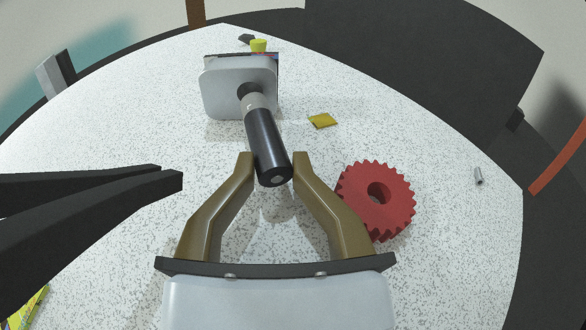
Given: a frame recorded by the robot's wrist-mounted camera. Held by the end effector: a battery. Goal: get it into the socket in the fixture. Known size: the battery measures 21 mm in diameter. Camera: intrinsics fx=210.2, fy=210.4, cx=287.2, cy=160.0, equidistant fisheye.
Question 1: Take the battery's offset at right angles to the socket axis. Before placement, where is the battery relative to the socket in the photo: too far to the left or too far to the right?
It's too far to the right.
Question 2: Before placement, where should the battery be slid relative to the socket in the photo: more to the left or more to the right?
It should be slid more to the left.
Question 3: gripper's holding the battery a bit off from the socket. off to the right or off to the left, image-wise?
to the right
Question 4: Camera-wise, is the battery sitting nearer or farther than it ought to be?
farther
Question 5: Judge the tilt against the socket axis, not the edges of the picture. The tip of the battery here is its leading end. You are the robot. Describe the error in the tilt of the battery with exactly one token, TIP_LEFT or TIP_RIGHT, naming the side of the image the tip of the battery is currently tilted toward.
TIP_LEFT
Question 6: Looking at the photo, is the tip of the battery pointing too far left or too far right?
It's pointing too far left.
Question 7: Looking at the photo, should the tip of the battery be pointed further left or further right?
It should be pointed further right.
